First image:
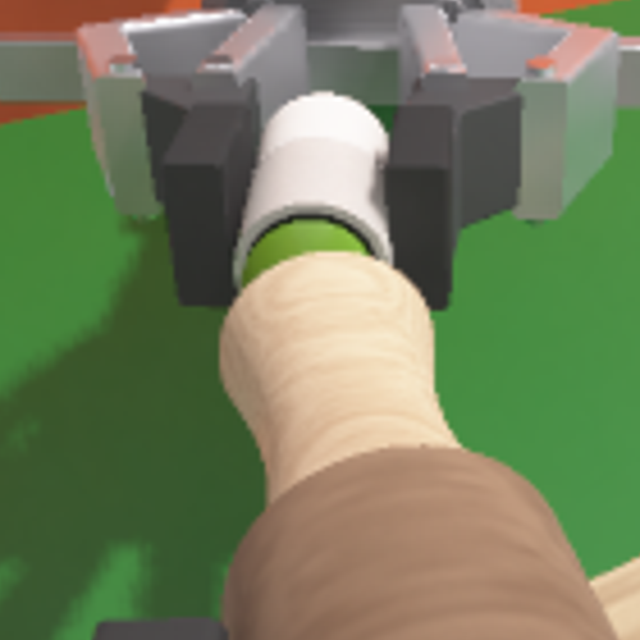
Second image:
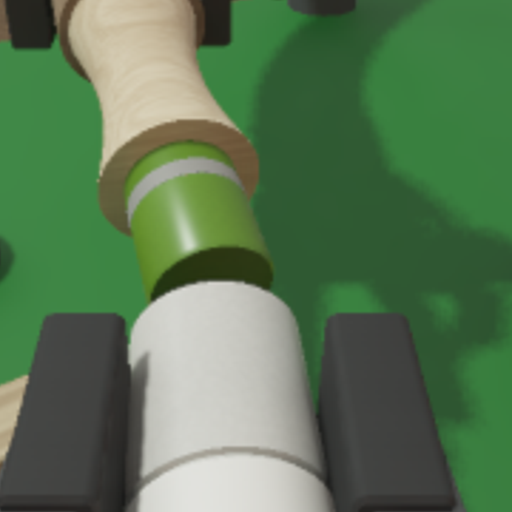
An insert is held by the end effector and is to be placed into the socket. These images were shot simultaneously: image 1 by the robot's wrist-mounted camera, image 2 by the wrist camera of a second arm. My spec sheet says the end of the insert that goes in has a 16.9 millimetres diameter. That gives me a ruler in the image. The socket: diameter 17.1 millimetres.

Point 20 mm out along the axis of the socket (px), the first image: (303, 355)
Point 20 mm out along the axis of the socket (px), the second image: (206, 235)

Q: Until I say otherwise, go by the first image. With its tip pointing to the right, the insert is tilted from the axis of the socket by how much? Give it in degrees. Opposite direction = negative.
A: -9

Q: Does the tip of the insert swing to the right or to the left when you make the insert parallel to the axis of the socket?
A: Right
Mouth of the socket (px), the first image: (312, 273)

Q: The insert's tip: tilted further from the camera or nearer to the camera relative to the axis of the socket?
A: Further
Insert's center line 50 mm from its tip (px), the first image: (370, 495)
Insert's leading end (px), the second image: (212, 290)

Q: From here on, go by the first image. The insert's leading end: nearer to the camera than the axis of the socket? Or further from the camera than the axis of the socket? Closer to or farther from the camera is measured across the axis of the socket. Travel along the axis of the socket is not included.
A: Nearer

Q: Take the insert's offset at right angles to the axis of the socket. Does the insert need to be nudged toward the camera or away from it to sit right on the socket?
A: Away from it

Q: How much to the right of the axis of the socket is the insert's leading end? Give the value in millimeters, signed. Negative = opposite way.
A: -0.5
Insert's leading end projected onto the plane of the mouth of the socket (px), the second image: (215, 329)
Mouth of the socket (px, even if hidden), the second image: (215, 343)
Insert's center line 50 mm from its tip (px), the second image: (146, 73)
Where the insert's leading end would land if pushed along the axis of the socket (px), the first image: (310, 256)
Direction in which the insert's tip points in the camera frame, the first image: [-0.22, -0.43, 0.88]
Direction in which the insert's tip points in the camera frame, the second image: [0.25, 0.60, -0.76]
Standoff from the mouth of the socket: 6.5 mm
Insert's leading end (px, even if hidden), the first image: (307, 281)
